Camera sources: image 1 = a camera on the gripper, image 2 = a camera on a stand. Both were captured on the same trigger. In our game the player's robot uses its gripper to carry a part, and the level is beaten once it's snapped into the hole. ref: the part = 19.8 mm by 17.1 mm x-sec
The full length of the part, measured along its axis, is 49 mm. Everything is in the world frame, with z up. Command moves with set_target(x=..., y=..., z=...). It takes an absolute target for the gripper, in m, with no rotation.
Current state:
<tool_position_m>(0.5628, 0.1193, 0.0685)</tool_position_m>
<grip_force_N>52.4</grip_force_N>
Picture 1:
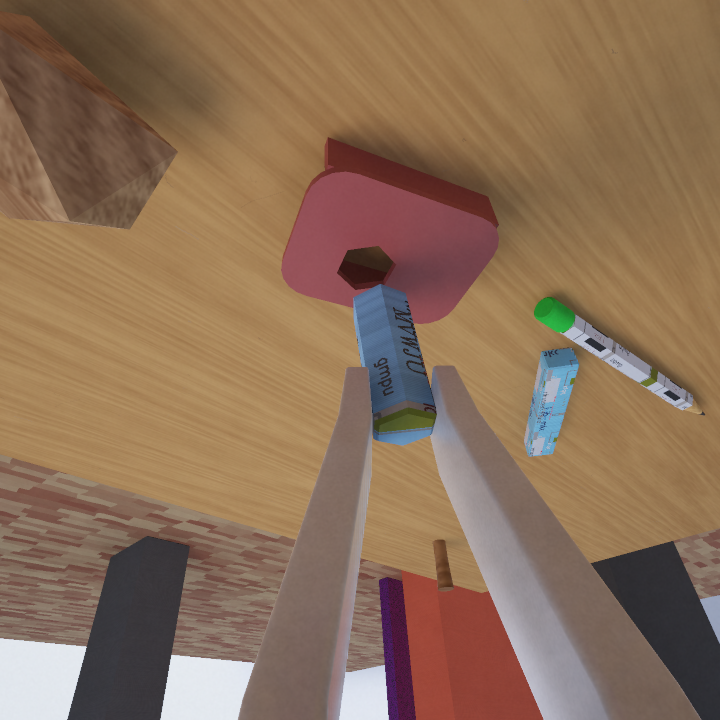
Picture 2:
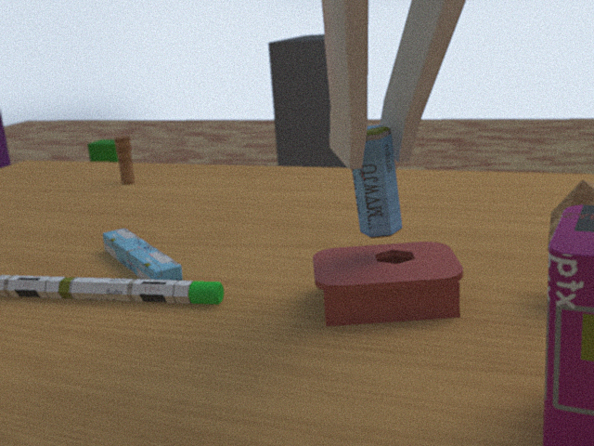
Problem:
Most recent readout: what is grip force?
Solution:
52.4 N

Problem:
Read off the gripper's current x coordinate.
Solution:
0.5628
